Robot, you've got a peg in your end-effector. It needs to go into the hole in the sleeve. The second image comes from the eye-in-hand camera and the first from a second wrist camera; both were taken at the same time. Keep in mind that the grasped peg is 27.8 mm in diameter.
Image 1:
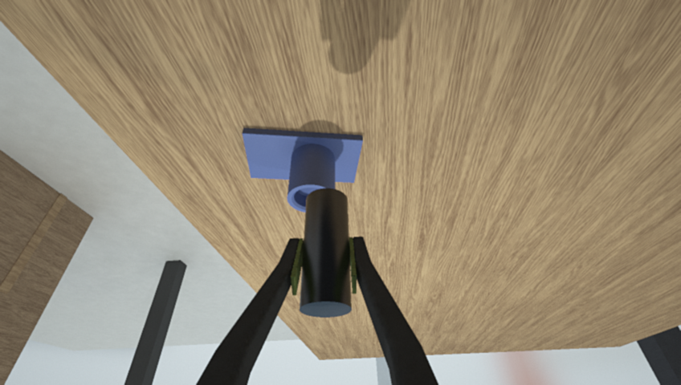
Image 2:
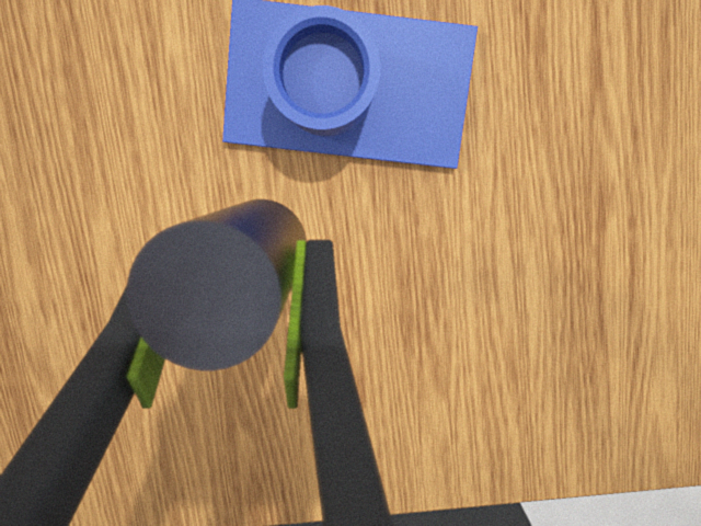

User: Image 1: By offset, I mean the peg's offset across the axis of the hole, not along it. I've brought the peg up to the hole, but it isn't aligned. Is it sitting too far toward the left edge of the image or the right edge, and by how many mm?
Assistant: The right edge, 11.9 mm
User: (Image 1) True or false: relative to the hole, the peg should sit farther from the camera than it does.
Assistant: True
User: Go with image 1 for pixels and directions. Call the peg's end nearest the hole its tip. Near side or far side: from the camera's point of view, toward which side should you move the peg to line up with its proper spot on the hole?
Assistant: Far side
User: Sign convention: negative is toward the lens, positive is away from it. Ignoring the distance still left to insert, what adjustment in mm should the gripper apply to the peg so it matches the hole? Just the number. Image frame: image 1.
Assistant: 60.2
